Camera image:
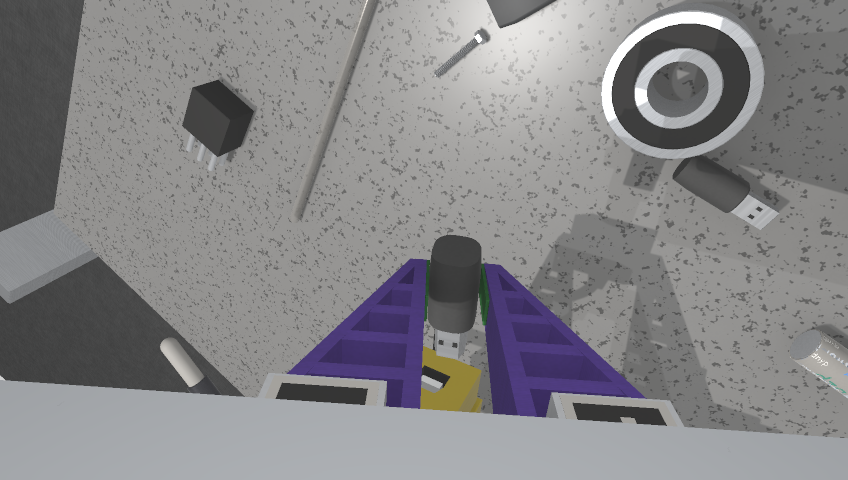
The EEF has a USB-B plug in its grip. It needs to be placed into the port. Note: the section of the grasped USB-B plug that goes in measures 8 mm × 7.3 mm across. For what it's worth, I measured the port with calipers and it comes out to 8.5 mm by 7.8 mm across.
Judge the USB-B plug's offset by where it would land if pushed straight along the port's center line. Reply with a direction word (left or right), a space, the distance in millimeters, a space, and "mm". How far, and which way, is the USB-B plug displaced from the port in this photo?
right 4 mm
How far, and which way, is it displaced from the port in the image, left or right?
4 mm right
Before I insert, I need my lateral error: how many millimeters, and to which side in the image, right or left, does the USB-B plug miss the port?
4 mm, right
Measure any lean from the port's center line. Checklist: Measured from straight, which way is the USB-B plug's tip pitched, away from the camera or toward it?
The tip is pitched 6.2° away from the camera.
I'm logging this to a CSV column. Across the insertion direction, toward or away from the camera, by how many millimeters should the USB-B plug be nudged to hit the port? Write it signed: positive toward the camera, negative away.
-2
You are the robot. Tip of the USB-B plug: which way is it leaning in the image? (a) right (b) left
a
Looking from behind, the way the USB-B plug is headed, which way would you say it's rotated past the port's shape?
Counterclockwise.
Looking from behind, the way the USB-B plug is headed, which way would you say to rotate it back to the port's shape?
Clockwise.
